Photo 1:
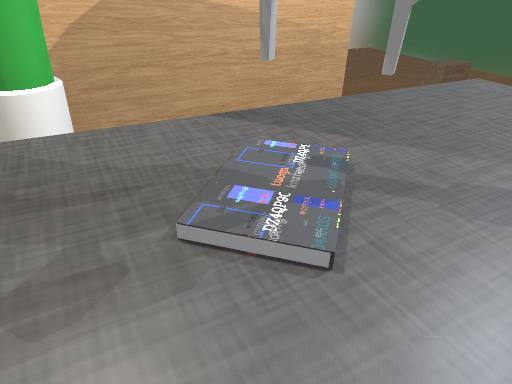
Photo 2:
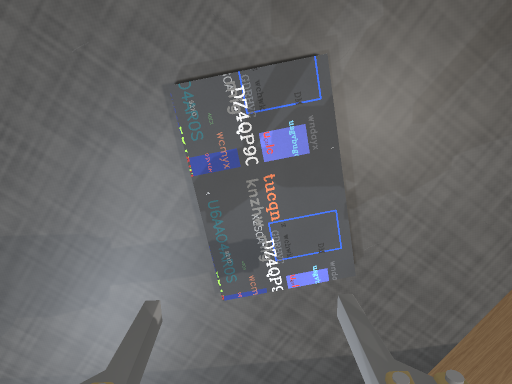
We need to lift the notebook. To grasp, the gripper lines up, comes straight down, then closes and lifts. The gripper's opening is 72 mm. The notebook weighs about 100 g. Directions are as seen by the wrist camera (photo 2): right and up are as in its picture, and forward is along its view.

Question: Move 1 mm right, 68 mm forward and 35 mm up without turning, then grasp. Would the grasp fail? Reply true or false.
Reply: true
